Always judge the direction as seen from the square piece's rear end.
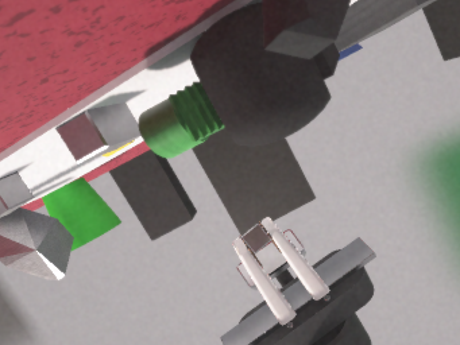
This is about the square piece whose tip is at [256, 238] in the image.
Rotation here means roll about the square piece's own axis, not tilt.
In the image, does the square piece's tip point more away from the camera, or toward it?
Toward
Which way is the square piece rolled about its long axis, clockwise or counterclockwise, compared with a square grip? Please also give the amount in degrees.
Clockwise, 4°
